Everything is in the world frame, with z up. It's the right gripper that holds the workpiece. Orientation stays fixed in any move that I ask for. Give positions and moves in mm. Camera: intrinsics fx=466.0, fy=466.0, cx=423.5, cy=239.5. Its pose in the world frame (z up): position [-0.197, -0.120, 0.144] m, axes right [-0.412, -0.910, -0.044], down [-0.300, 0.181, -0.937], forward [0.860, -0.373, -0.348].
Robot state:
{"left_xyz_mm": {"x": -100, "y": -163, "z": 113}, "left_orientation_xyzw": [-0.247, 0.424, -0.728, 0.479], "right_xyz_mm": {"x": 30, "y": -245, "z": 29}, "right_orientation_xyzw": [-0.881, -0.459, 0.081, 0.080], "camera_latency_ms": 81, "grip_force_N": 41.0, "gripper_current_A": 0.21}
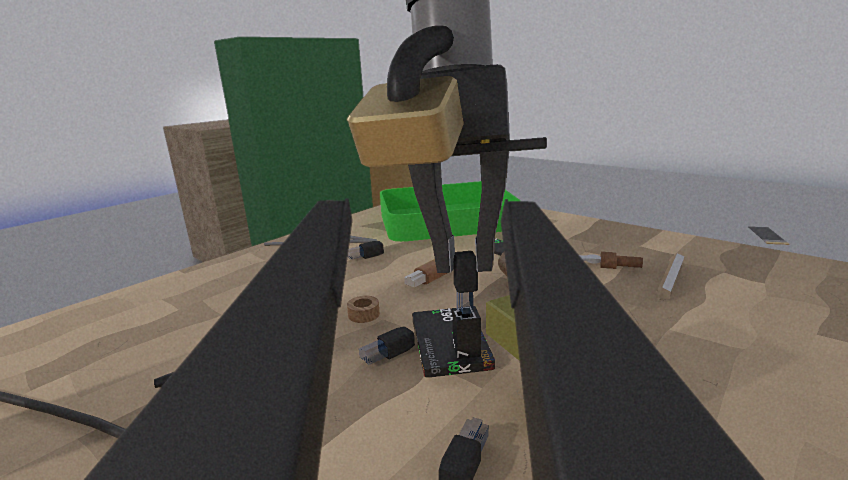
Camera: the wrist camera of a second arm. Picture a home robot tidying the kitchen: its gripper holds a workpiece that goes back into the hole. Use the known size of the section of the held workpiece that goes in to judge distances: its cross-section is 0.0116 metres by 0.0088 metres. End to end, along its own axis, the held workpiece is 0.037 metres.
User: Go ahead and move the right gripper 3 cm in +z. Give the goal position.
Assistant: {"x": 30, "y": -245, "z": 59}

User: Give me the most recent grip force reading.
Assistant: 41.0 N
